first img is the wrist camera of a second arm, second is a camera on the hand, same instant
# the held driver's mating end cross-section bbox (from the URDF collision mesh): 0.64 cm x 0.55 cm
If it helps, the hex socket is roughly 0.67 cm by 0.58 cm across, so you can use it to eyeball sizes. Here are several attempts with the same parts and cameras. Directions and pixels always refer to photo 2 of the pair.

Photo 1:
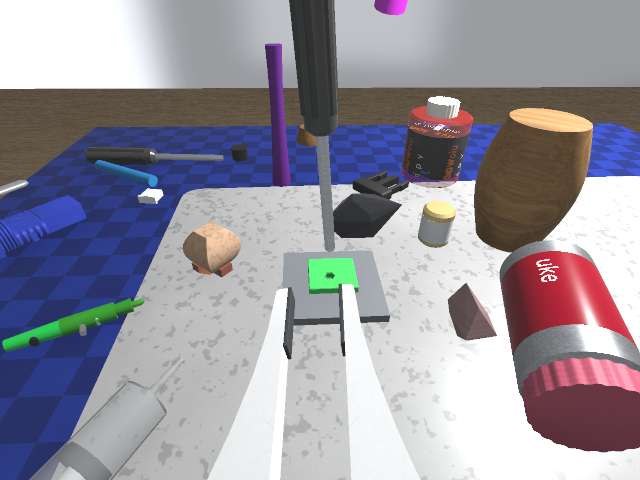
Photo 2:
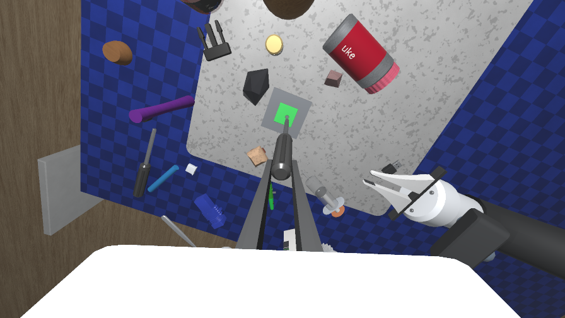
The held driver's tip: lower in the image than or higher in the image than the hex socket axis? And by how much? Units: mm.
0 mm
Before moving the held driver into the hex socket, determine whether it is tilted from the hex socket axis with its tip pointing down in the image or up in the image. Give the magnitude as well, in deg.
4° up
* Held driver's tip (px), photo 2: [287, 120]
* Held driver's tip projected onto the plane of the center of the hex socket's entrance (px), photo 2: [287, 117]

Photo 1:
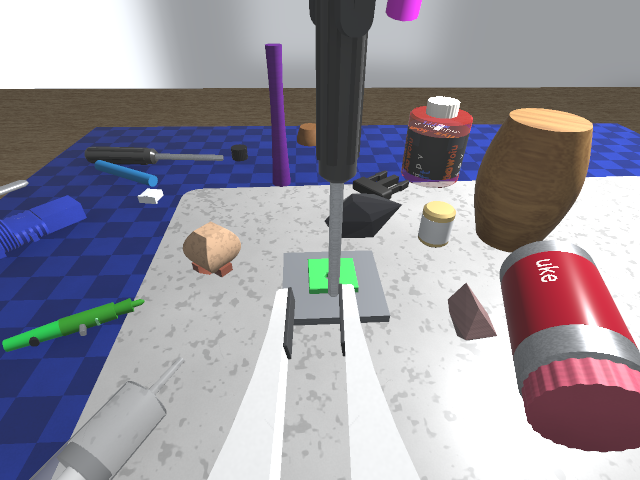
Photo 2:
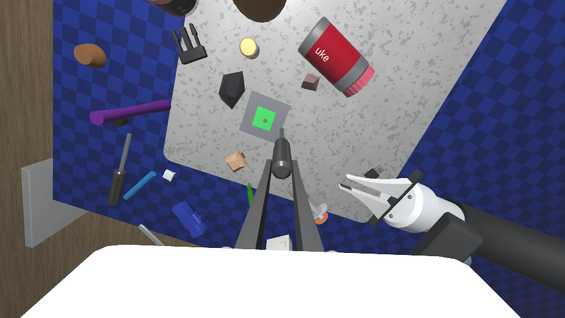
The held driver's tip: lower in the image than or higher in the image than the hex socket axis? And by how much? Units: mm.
10 mm lower
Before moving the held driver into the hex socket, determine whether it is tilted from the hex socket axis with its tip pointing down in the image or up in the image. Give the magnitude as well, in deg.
1° up
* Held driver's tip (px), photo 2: [281, 129]
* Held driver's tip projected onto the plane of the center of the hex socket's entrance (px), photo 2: [281, 127]

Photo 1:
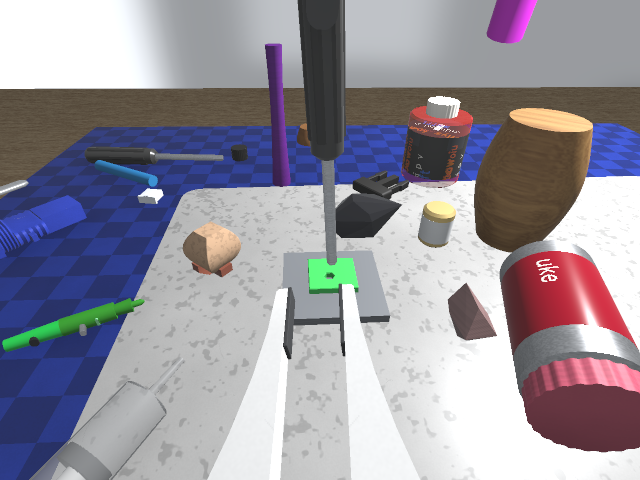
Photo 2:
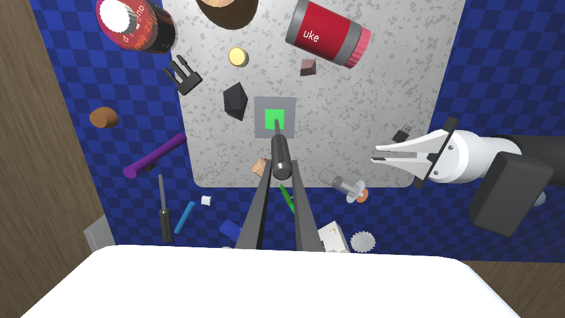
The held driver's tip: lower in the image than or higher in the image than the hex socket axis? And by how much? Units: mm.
1 mm higher
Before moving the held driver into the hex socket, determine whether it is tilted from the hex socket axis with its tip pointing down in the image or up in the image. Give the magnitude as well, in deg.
4° up
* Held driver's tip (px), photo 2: [276, 121]
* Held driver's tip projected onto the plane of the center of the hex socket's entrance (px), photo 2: [276, 120]

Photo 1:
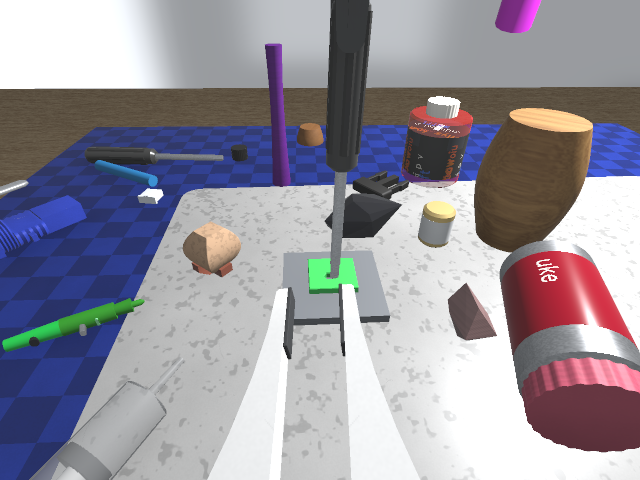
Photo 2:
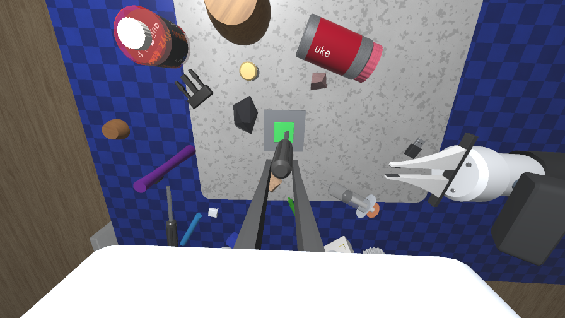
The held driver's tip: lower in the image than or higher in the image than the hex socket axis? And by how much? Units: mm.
3 mm higher
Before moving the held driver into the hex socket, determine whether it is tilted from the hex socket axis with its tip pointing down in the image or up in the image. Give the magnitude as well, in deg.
1° down
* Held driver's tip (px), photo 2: [287, 132]
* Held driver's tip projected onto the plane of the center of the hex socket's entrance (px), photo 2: [287, 132]
